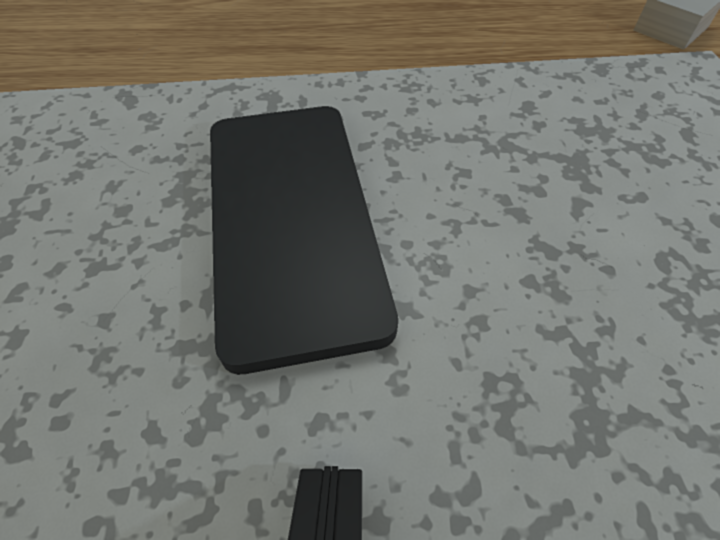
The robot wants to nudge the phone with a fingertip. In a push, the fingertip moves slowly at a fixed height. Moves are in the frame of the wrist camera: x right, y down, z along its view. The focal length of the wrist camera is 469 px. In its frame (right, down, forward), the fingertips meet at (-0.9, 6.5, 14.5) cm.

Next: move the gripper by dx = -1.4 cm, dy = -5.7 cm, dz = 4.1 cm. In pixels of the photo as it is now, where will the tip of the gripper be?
(302, 288)

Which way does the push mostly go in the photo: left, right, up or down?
up

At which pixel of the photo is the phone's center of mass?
(290, 215)

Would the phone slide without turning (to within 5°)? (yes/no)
yes
